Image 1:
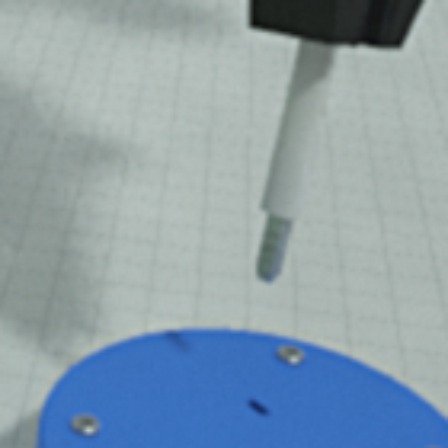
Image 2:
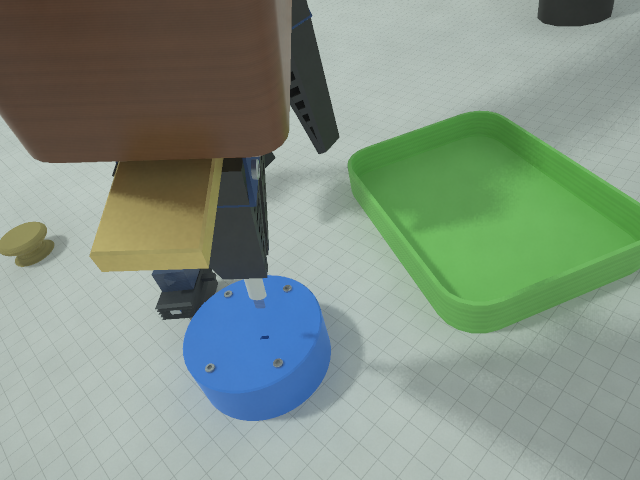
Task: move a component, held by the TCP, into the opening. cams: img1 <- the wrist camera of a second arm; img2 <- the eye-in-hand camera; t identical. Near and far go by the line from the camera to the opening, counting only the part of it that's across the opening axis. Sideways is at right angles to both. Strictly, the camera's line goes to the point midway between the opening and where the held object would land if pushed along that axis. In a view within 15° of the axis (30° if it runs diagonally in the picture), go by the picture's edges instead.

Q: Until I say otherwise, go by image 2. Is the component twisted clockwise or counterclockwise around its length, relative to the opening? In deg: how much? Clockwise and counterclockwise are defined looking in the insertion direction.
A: Unclear from this view: somewhere between 16° clockwise and 17° counterclockwise. A closer look or another angle would help.
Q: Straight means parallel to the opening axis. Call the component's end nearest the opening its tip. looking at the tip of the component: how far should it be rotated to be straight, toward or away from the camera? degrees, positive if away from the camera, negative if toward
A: -15°
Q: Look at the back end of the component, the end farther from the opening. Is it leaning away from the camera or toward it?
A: Toward it
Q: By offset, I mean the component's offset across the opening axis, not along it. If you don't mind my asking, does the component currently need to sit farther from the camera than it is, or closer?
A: farther
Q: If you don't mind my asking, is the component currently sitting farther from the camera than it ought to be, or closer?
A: closer
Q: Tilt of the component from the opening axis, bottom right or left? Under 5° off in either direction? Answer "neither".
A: neither
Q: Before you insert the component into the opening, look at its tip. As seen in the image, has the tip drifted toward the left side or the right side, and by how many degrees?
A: The left side, 3 degrees
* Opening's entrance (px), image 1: (257, 407)
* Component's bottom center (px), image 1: (264, 280)
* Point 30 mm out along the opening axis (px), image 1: (291, 255)
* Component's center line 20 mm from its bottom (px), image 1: (291, 161)
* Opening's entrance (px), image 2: (264, 337)
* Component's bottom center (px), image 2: (261, 307)
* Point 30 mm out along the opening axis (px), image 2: (246, 297)
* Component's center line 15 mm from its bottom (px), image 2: (256, 291)
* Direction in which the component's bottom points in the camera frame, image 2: [0.01, 0.57, 0.82]
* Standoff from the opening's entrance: 22.7 mm
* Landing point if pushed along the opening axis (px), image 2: (274, 337)
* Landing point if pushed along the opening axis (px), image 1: (240, 392)
